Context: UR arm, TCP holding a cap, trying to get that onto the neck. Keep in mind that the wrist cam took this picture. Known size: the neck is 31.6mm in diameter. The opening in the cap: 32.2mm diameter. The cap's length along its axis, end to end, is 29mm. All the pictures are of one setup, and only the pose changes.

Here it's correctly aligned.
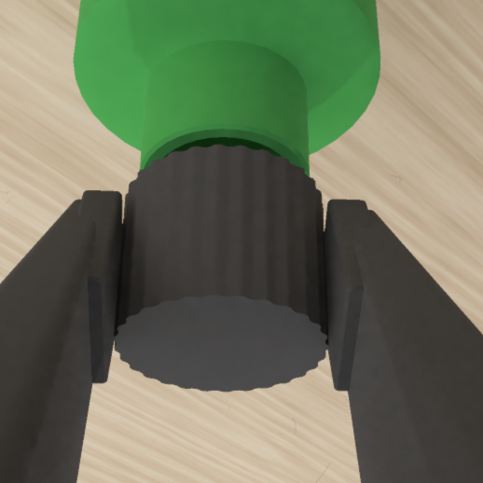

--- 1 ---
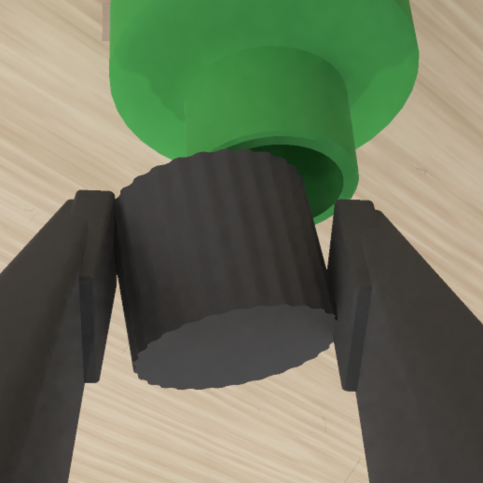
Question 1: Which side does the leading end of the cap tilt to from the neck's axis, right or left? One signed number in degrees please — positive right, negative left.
-8
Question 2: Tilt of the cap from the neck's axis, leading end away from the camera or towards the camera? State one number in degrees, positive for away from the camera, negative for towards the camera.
-6
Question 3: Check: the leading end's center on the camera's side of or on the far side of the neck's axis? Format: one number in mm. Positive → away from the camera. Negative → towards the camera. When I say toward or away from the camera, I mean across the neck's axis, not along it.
-1
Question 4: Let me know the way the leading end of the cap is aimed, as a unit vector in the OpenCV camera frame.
[-0.19, -0.90, 0.39]

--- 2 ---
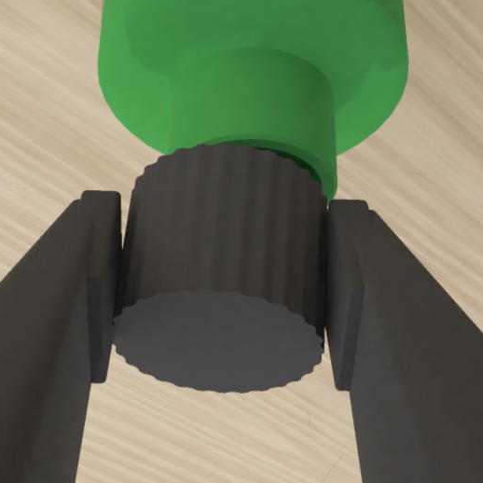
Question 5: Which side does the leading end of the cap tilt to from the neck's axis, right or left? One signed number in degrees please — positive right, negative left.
4
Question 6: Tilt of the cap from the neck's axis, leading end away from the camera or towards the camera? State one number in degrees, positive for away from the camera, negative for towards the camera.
3
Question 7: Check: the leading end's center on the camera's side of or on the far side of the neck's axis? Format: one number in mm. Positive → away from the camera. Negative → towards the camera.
1
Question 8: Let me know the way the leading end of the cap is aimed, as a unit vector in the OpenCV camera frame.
[0.08, -0.86, 0.50]

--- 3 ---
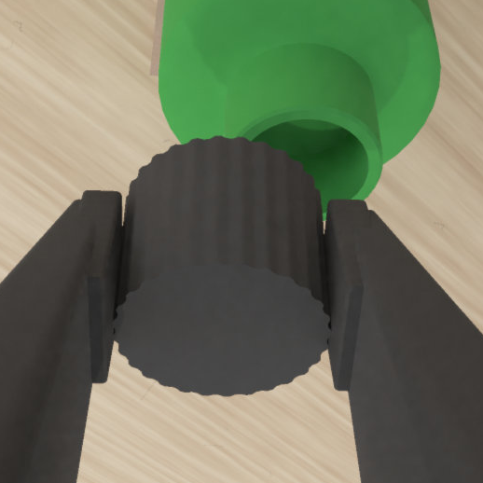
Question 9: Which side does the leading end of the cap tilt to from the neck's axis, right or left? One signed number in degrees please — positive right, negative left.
0
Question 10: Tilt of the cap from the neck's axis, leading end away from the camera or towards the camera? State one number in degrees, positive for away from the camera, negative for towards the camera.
0
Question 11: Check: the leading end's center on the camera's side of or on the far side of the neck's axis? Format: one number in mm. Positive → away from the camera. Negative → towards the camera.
-6
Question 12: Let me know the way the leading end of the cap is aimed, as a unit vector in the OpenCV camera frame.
[0.01, -0.78, 0.63]

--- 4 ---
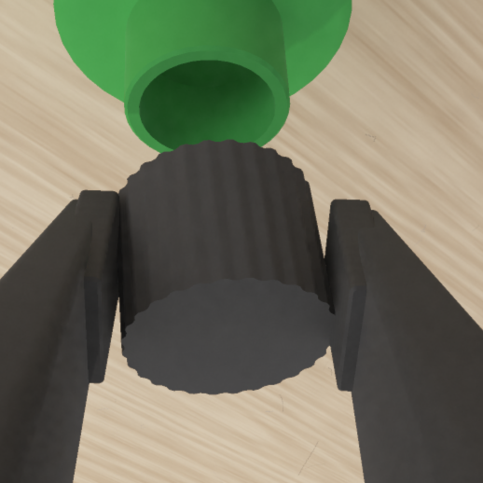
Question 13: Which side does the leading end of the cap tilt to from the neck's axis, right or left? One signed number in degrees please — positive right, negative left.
-4
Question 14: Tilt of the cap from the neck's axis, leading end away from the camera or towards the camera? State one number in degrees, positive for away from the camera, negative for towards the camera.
3
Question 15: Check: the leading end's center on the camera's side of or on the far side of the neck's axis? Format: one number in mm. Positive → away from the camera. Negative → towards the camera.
5
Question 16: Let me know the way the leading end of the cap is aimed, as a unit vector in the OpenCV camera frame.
[-0.10, -0.83, 0.55]

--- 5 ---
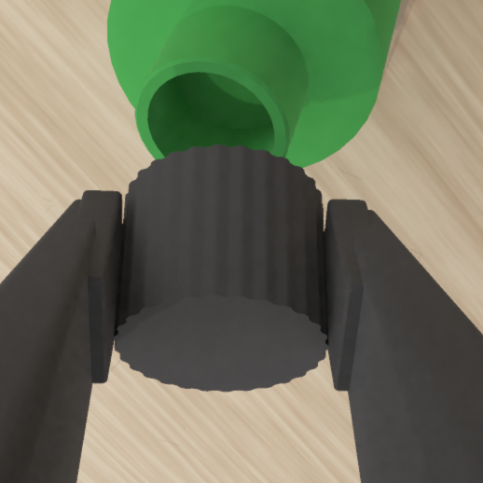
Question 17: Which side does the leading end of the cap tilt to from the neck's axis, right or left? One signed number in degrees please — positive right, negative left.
-17
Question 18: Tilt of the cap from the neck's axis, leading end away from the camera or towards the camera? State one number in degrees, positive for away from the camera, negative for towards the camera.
-10
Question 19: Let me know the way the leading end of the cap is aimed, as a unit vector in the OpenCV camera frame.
[0.02, -0.88, 0.48]

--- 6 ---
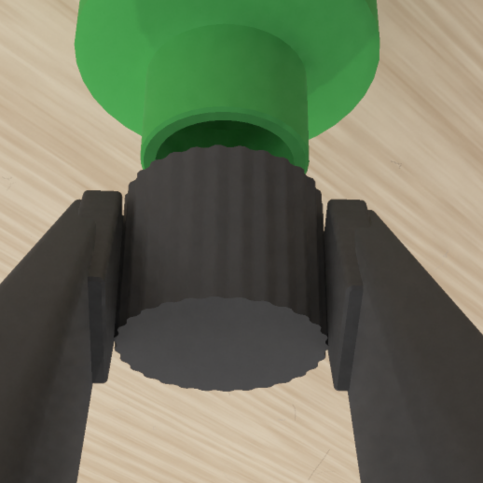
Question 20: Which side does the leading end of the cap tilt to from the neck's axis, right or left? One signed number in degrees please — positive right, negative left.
0
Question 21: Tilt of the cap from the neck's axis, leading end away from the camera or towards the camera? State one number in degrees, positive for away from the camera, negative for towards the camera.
0
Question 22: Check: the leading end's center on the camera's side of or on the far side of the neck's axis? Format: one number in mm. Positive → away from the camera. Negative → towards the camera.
0
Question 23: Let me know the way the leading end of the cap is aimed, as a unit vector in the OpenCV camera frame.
[0.01, -0.88, 0.47]

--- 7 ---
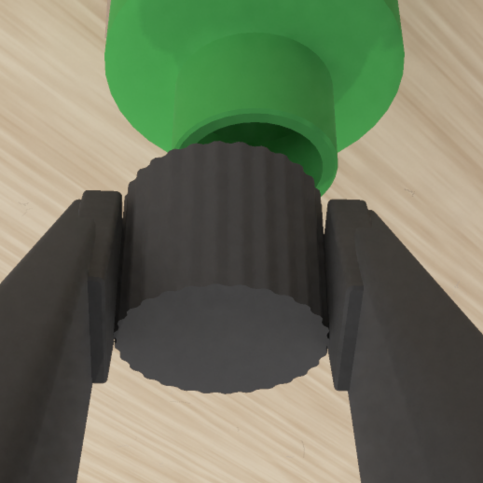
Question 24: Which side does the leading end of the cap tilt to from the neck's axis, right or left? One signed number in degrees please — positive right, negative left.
-1
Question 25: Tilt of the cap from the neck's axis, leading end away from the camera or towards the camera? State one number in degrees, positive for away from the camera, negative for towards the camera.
0
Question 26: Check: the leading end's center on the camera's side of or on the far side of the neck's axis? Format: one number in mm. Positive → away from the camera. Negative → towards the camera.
0
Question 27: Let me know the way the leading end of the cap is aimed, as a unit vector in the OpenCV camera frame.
[0.01, -0.85, 0.53]
